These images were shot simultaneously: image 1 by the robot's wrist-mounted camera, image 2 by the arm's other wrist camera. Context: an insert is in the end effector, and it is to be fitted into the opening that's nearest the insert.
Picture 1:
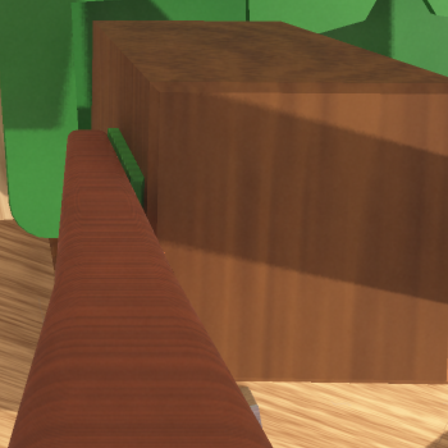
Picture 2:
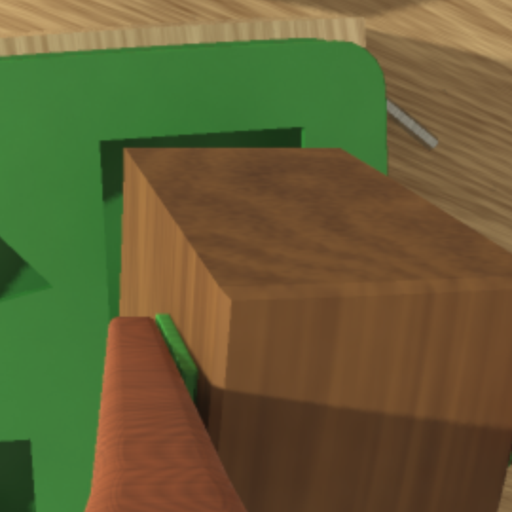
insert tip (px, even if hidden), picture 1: (183,111)
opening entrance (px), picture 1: (163,82)
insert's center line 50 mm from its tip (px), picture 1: (245,176)
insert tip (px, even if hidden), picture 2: (227,252)
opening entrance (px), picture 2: (208,236)
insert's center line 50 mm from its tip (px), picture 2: (306,356)
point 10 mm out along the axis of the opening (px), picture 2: (217,247)
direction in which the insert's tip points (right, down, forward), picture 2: [-0.03, -0.23, 0.97]
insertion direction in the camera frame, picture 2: [0.00, -0.17, 0.99]
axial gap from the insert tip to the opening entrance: 20.7 mm
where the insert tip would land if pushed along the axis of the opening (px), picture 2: (207,229)
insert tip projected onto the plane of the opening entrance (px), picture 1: (163,88)

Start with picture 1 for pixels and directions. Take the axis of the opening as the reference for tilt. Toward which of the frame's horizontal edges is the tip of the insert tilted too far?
Toward the bottom edge

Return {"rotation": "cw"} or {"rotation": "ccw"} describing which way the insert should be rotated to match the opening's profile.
{"rotation": "ccw"}

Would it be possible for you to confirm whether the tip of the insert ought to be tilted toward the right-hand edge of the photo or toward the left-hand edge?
It ought to be tilted toward the left-hand edge.

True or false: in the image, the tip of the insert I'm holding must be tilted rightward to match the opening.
False

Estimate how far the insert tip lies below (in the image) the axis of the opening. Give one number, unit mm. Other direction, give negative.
1.5

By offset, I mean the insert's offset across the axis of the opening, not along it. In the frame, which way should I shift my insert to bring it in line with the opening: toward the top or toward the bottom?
top

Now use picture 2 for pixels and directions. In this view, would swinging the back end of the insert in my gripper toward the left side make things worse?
No

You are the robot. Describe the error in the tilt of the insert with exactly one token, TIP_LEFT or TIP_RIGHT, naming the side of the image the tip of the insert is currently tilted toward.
TIP_LEFT
